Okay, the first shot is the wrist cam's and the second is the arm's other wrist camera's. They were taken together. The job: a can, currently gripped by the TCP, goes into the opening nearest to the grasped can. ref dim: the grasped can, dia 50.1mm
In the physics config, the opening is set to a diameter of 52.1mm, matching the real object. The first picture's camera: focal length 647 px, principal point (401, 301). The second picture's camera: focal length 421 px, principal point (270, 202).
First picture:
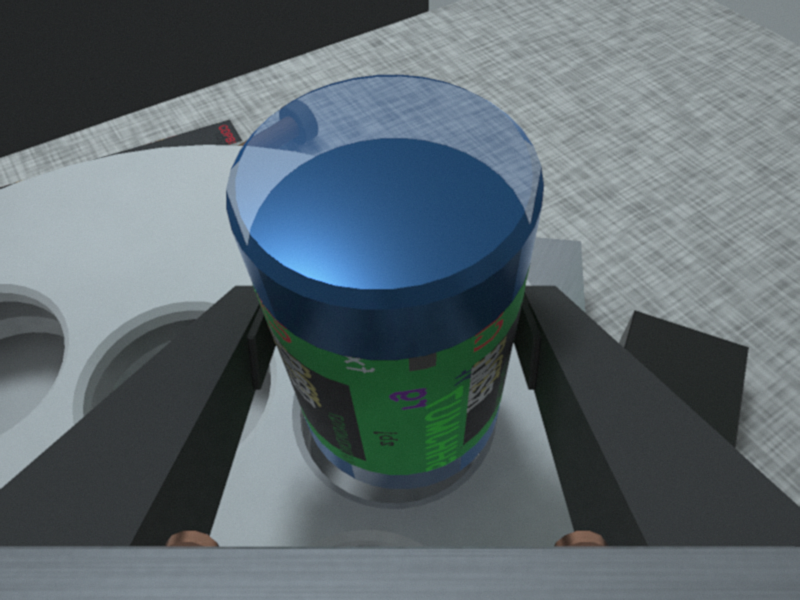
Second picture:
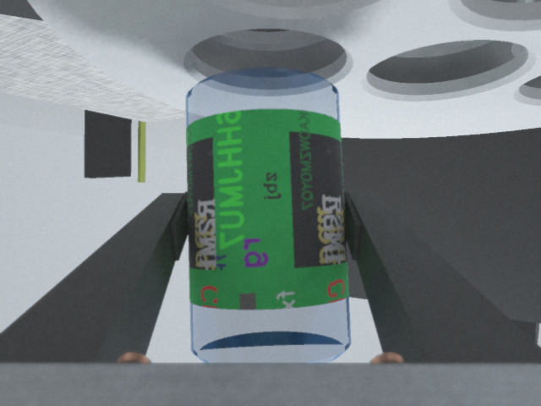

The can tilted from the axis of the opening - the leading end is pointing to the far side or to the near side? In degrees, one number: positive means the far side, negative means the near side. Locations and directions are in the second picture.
0
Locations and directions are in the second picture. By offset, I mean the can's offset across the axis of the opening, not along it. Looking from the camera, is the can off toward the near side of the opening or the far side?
Near side
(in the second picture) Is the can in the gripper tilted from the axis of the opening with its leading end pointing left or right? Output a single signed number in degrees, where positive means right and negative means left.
-2
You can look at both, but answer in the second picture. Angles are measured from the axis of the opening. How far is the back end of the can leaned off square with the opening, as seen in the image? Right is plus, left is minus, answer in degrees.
2°
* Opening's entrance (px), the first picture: (394, 405)
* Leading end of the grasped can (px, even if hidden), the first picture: (401, 396)
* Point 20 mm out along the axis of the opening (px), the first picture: (393, 371)
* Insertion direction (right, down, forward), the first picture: [0.00, 0.56, 0.83]
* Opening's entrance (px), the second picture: (268, 69)
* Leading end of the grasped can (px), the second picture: (262, 94)
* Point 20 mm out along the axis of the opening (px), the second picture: (268, 127)
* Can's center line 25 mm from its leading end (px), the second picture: (264, 169)
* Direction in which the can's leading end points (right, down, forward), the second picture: [-0.04, -1.00, 0.07]
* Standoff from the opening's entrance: 9.4 mm
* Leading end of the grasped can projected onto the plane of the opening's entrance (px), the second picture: (262, 67)
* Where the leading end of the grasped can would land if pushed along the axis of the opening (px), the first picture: (401, 411)
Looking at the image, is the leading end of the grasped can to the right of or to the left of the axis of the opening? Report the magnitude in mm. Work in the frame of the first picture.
2.0 mm right
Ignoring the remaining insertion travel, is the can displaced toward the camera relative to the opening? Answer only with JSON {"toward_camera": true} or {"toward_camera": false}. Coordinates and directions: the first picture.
{"toward_camera": true}
